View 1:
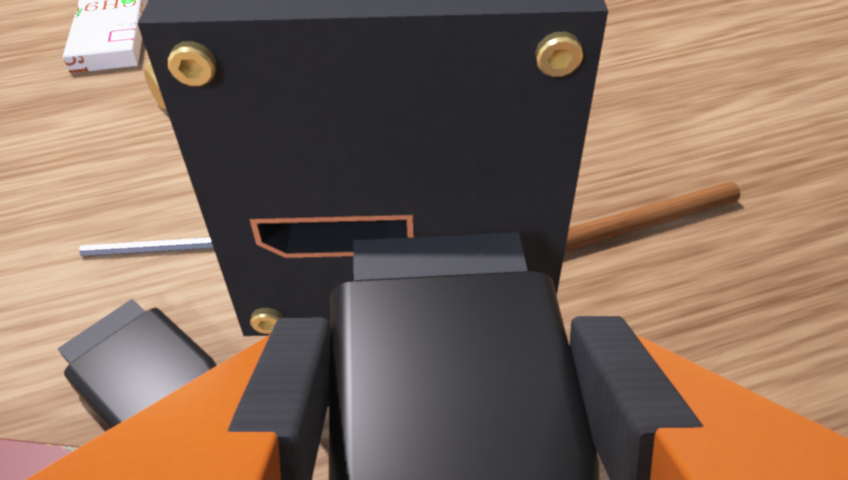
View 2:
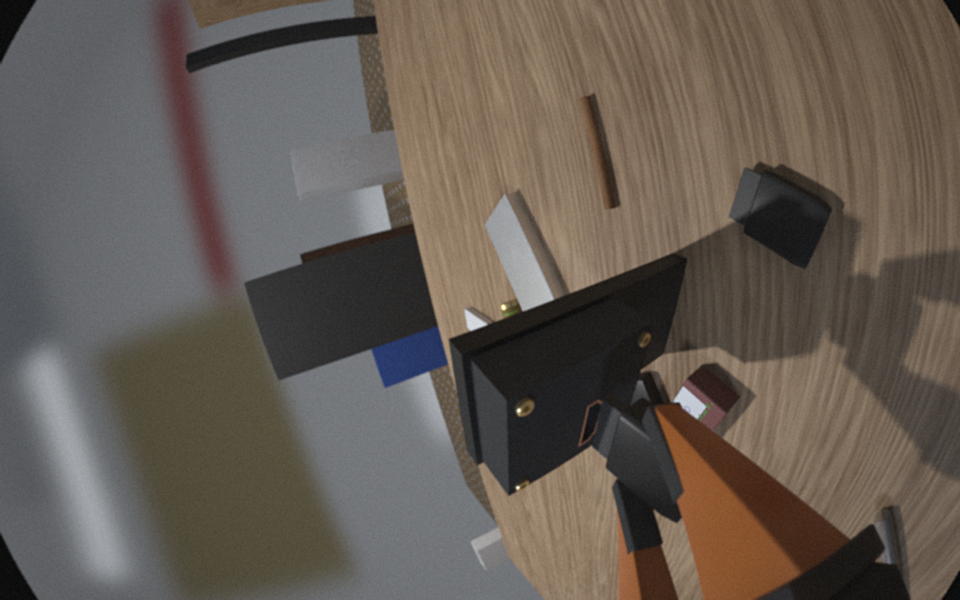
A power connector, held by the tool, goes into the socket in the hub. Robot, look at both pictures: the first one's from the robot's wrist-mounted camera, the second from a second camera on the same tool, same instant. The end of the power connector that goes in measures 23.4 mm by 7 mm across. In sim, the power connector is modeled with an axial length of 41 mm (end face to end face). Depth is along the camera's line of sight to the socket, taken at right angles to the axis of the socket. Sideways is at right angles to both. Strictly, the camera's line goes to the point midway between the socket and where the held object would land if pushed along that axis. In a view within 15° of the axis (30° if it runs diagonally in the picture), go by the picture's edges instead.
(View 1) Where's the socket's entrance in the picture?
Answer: (334, 237)
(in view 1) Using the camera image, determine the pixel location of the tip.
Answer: (435, 251)
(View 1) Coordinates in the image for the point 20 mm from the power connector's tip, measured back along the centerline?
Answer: (449, 369)
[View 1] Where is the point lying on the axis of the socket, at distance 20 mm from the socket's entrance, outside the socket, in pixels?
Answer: (324, 339)
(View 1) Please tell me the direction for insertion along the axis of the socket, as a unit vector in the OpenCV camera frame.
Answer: [-0.02, -0.72, 0.69]
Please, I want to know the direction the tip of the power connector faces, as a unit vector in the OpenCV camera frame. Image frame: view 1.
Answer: [-0.08, -0.73, 0.68]
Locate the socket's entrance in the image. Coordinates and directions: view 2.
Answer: (591, 422)
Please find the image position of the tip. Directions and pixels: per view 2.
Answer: (603, 419)
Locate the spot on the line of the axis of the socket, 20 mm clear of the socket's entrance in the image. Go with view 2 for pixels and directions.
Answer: (626, 455)
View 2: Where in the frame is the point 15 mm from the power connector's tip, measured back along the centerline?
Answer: (636, 445)
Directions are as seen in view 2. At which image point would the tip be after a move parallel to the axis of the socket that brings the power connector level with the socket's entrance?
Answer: (584, 402)
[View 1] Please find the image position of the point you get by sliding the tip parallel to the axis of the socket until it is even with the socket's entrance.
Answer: (433, 205)
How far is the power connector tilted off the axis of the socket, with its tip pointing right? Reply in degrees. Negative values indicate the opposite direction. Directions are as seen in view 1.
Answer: -4
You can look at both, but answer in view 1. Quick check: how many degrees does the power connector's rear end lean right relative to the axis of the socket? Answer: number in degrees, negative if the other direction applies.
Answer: +4
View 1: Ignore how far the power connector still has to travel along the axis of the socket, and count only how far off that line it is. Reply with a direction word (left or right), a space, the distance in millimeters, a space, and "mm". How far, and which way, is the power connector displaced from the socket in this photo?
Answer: right 15 mm
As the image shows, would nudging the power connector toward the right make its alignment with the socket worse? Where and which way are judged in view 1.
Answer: Yes
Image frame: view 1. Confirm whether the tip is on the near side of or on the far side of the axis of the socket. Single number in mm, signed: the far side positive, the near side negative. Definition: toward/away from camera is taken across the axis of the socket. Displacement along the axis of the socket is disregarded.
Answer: -8
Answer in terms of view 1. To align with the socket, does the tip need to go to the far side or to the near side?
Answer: far side
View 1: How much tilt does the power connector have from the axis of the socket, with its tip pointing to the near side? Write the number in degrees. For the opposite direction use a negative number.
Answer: +1
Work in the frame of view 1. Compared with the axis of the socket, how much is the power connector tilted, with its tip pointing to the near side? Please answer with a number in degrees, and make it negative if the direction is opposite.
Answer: +1
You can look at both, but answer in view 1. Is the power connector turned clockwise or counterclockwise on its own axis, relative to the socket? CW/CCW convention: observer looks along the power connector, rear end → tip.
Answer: clockwise
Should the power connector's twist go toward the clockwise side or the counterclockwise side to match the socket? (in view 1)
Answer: counterclockwise
